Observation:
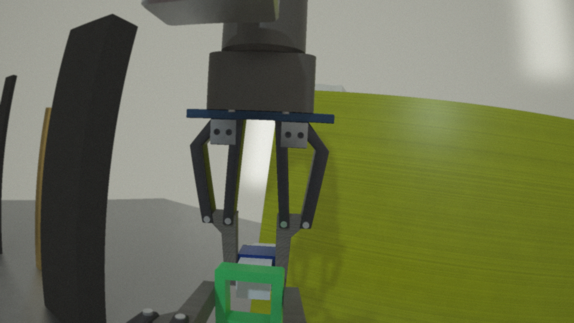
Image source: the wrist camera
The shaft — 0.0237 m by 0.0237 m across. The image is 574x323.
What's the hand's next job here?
Tilt the held piece's tail end 3° right, pivoting on its leading end. Shift the held piece 0.9 mm left and 6.0 mm away from the camera. Then push it straight on.
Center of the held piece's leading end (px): (251, 293)
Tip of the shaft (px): (252, 283)
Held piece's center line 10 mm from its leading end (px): (248, 300)
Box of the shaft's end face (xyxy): [235, 266, 270, 300]
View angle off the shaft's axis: 22°
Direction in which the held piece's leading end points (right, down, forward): [0.06, 0.00, 1.00]
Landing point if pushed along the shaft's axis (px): (256, 276)
